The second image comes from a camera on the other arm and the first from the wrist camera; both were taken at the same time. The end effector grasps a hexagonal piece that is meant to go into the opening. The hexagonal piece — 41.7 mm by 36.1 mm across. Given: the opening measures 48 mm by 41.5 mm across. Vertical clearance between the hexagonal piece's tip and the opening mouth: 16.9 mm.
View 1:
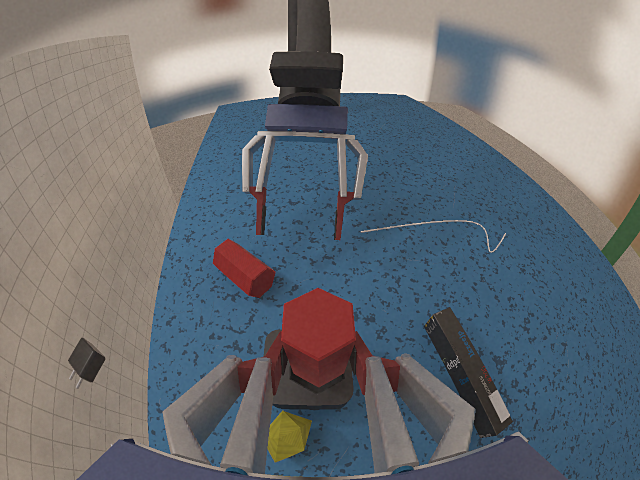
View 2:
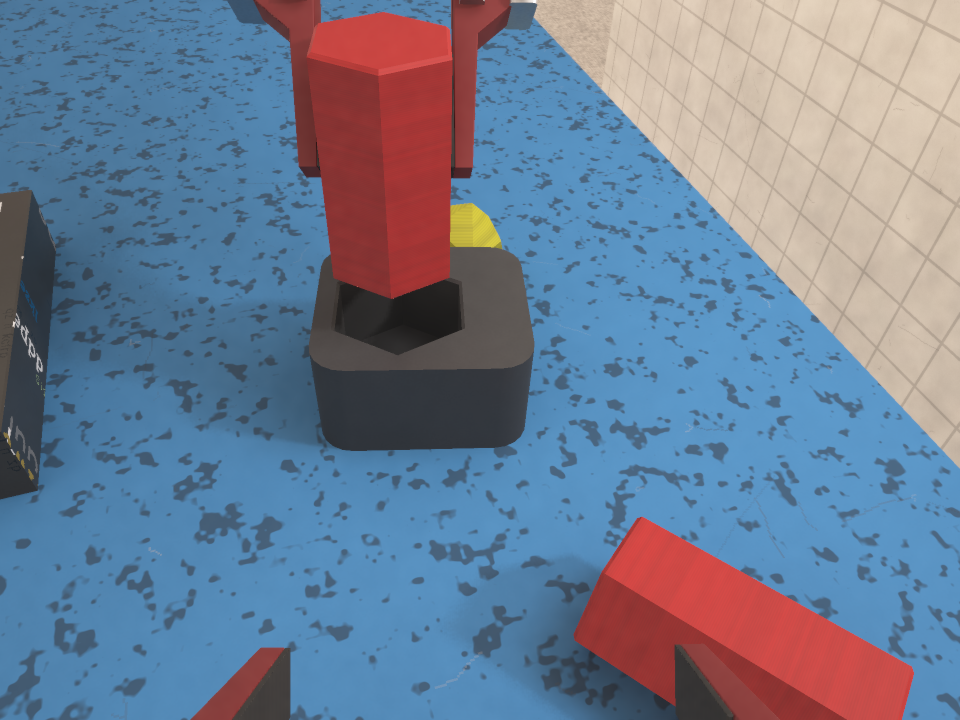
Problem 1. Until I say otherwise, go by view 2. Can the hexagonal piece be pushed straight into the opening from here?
Yes. It's lined up and straight, so guide it straight in.
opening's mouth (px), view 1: [316, 364]
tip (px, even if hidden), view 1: [318, 360]
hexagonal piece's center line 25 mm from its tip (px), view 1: [318, 350]
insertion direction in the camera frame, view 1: [0.00, 0.70, 0.72]
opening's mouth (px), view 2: [399, 304]
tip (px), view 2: [392, 260]
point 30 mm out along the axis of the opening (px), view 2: [395, 229]
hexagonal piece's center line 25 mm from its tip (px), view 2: [389, 193]
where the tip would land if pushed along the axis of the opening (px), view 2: [395, 301]
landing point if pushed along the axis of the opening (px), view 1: [318, 366]
